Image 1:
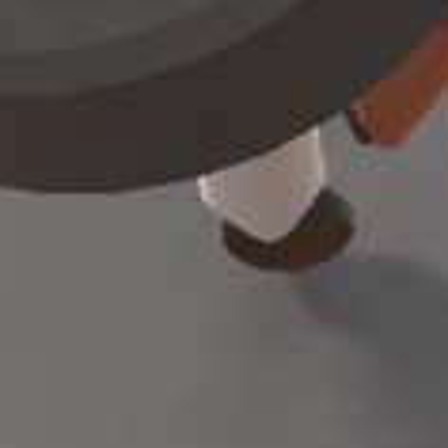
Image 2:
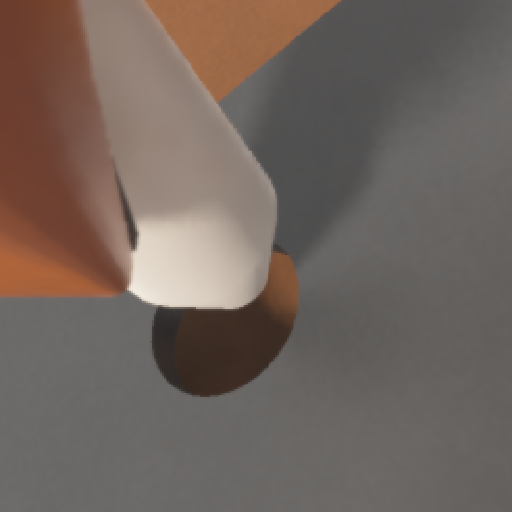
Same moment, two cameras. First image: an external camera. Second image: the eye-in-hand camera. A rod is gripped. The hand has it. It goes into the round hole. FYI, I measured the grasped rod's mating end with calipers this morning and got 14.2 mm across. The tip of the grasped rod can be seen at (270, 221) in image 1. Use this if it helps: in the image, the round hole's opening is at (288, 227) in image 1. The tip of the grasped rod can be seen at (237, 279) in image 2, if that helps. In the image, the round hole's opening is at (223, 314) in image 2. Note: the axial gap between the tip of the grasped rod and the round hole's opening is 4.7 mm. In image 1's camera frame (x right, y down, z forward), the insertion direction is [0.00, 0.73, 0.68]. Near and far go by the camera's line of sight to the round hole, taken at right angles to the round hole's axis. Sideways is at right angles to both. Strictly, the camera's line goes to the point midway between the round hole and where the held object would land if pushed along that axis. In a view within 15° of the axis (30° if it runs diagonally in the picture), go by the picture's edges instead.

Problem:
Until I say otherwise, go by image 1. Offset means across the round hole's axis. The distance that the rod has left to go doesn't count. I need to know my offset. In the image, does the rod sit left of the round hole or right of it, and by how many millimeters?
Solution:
Left of it, 2 mm
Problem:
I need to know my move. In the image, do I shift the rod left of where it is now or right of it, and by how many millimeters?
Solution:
Right of it, 2 mm
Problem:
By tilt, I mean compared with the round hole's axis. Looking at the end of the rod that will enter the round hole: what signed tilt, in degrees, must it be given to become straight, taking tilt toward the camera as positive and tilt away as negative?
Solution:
10°
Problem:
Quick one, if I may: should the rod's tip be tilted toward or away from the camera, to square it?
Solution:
Toward
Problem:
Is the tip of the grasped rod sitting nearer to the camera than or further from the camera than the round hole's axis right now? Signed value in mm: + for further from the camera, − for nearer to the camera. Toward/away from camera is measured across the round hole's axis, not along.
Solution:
-4
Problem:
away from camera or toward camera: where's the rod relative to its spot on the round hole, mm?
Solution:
toward camera, 4 mm
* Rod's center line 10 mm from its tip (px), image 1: (260, 167)
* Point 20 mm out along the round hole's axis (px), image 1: (271, 95)
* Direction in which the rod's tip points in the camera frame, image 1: [0.00, 0.60, 0.80]
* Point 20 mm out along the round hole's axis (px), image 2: (76, 212)
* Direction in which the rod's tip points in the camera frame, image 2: [0.28, 0.43, 0.86]
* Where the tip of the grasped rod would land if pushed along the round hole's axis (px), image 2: (267, 302)
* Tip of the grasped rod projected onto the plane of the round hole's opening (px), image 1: (274, 252)
